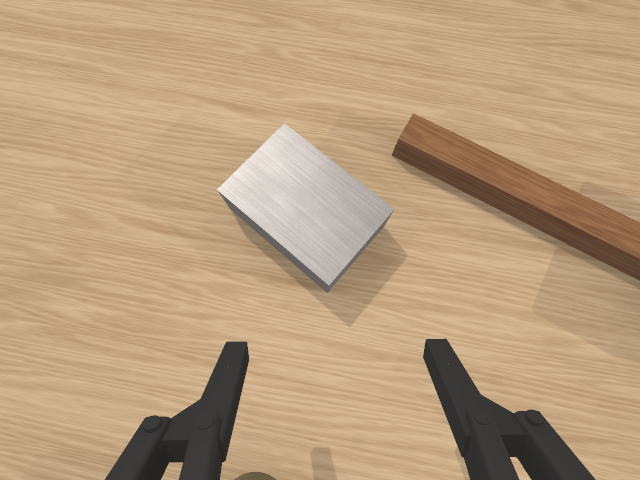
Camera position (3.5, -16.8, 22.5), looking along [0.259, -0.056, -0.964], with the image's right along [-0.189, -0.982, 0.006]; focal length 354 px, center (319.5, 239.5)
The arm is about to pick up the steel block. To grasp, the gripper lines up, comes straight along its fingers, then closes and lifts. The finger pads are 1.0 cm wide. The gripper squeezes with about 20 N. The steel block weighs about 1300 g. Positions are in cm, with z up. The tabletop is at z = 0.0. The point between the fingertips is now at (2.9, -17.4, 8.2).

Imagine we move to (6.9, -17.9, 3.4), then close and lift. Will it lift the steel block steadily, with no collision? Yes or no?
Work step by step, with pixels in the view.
Open fingertips: (264, 269) and (388, 268)
Their height above the table: 3.4 cm
Way in: clear.
The fingers overlap it by 0.3 cm from their tips.
They meet a corner or a slope.
That's too steep for friction to hold.
Answer: No
